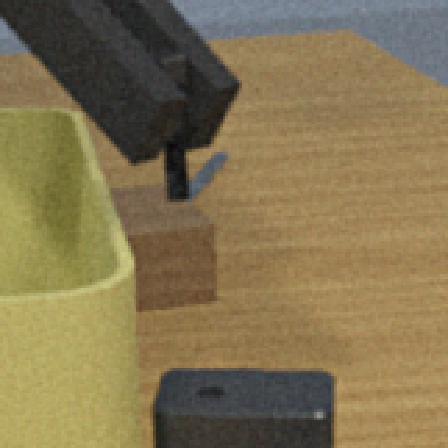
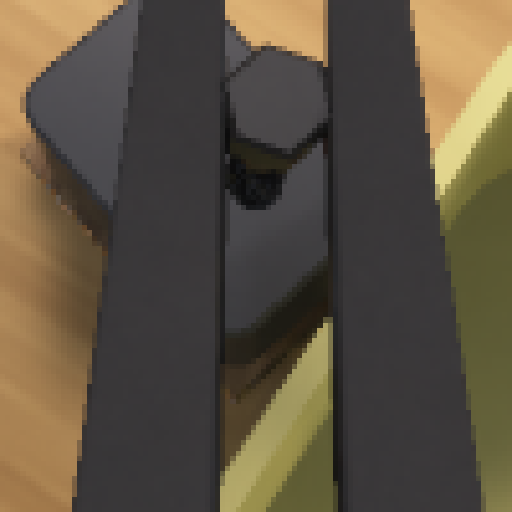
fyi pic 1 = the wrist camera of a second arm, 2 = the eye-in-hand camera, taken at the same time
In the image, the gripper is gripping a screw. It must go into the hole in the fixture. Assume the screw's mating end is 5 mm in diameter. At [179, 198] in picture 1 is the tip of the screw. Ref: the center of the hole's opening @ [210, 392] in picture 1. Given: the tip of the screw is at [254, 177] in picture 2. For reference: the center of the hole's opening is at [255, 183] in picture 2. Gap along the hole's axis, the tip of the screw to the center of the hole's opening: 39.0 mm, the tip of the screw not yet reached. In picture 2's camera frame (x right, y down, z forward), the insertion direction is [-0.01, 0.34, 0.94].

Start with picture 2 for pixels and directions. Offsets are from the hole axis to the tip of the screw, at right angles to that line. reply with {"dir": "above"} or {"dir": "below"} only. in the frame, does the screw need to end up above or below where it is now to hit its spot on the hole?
{"dir": "above"}

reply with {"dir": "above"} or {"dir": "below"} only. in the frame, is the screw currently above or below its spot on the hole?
{"dir": "below"}

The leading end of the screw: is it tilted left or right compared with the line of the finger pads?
left

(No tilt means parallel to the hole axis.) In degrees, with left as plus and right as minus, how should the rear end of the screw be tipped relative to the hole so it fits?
+4°

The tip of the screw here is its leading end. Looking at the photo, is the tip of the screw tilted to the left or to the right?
To the left.

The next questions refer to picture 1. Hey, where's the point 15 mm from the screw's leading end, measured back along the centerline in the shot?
[172, 124]

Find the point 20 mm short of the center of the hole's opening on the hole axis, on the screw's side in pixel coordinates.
[207, 298]

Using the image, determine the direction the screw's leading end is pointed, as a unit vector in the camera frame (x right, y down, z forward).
[0.11, 0.93, 0.34]

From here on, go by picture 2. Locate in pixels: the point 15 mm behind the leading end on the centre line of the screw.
[265, 140]

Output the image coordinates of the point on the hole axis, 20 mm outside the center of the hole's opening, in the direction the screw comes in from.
[253, 142]

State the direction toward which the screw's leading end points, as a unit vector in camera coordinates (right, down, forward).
[-0.08, 0.34, 0.94]

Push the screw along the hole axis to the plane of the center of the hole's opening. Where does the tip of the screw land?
[258, 251]

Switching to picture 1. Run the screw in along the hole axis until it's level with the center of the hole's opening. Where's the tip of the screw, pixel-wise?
[185, 383]
